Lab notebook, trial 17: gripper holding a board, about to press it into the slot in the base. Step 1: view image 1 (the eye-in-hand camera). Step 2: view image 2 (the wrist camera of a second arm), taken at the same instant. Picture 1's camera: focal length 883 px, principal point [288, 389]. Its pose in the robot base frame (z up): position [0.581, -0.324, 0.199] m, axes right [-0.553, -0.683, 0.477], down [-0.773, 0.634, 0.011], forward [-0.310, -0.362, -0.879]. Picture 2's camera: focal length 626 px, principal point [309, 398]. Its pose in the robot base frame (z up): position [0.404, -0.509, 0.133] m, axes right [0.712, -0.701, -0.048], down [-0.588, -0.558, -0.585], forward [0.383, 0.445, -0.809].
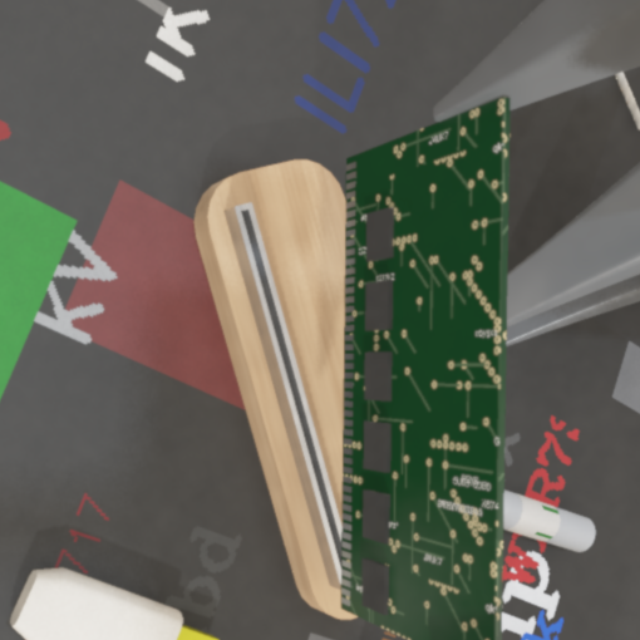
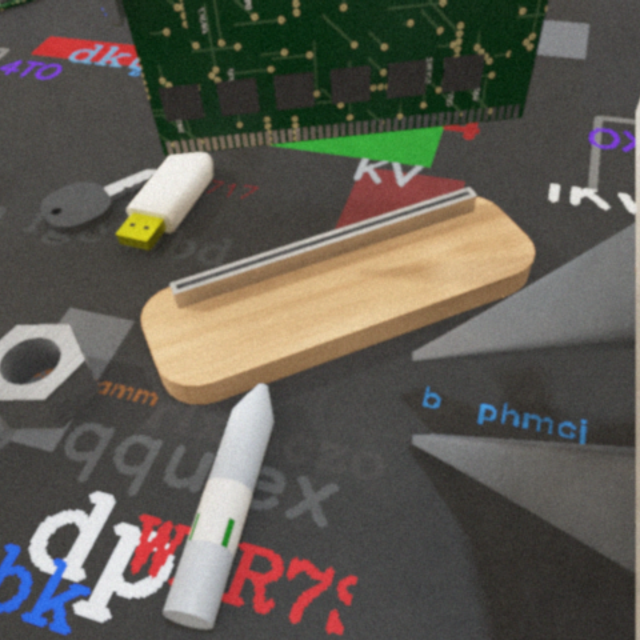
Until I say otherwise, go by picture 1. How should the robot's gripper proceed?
Turn the board 18.0 deg counterclockwise, as seen from its tail end. Move the board 4.5 mm down in the image and 5.0 mm away from the camera. Then slide it straight in.
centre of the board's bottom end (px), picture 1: [346, 384]
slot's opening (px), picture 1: [298, 402]
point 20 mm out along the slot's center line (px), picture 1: [341, 405]
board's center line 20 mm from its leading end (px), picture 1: [400, 386]
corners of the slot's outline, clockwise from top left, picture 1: [243, 219], [250, 217], [349, 573], [343, 577]
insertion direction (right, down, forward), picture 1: [-0.48, -0.01, 0.88]
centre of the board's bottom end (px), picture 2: [343, 135]
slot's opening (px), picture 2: [330, 237]
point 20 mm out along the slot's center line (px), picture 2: [328, 179]
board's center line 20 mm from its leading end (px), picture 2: [341, 59]
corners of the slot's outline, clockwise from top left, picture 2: [182, 282], [462, 192], [465, 196], [184, 287]
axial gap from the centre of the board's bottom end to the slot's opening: 29.7 mm
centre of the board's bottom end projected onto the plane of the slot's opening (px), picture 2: [343, 225]
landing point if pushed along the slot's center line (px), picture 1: [281, 383]
